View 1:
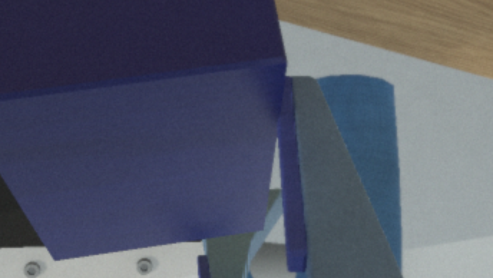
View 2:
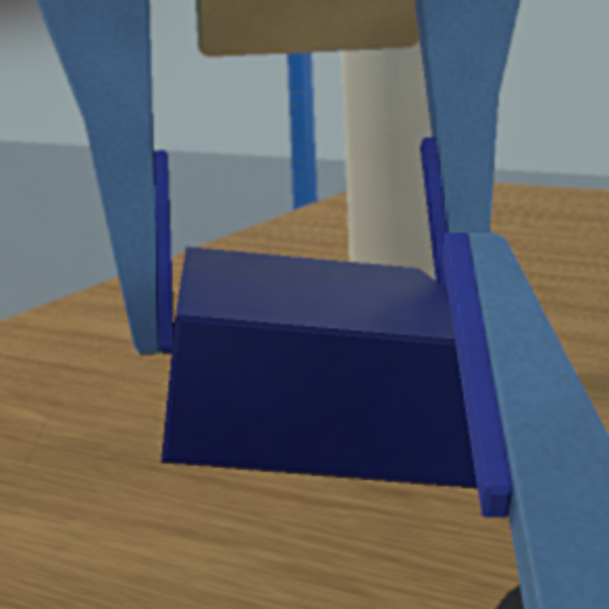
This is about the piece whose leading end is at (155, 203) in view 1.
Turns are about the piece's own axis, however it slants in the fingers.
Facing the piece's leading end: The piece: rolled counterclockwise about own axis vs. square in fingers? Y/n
no
